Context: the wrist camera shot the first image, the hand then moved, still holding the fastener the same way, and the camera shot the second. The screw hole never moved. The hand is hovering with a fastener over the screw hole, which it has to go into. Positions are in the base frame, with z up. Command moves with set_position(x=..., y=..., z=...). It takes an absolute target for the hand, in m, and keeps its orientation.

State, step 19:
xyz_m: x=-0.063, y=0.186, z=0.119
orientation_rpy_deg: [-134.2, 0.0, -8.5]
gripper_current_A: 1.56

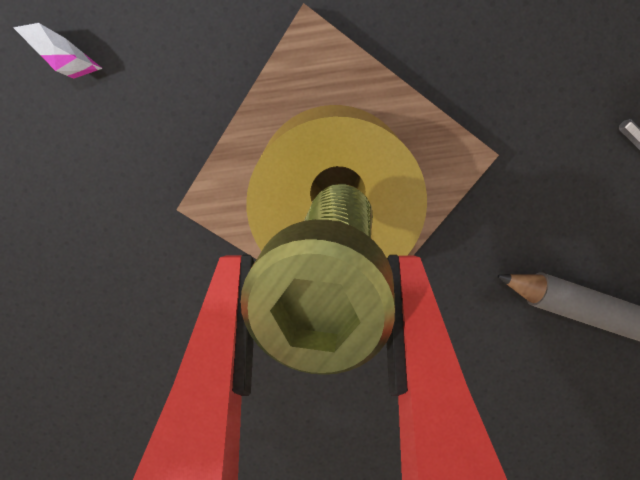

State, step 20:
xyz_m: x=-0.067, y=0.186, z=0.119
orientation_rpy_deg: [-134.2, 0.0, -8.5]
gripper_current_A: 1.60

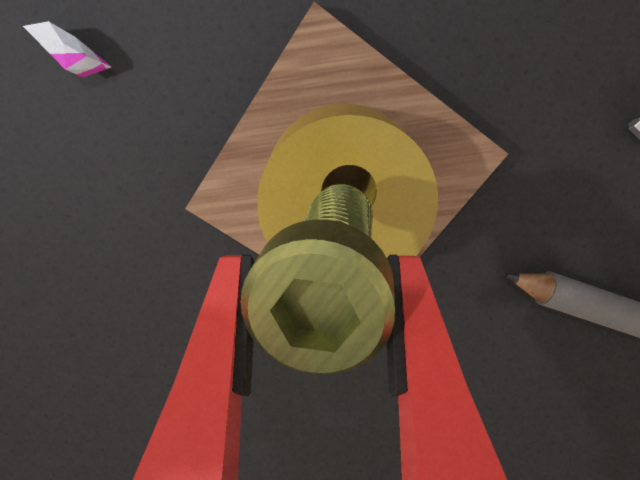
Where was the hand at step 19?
x=-0.063, y=0.186, z=0.119
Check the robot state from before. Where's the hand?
x=-0.067, y=0.186, z=0.119
